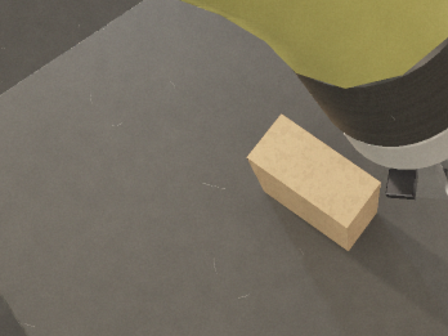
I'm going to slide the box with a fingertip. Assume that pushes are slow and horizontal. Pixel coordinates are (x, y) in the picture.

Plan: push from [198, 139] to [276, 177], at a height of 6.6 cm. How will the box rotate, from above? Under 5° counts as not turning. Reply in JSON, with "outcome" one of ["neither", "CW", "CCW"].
{"outcome": "CCW"}
